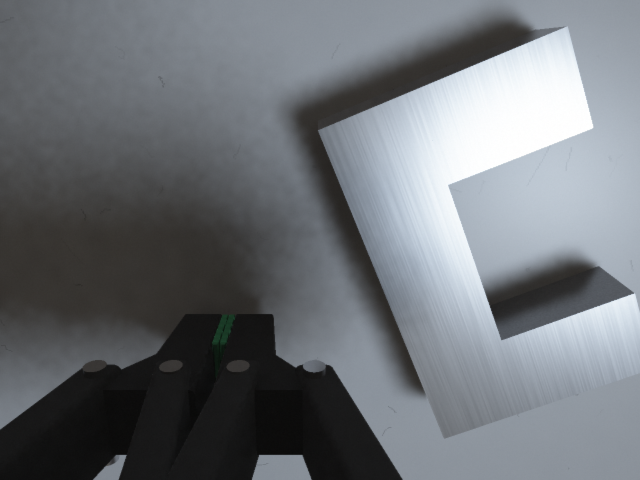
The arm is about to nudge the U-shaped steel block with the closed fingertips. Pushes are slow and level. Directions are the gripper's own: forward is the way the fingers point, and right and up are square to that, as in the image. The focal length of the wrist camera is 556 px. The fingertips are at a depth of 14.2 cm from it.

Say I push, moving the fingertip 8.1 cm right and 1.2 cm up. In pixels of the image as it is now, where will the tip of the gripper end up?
(554, 299)

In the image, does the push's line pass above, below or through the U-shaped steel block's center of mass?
Below it

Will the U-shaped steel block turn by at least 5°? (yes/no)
yes
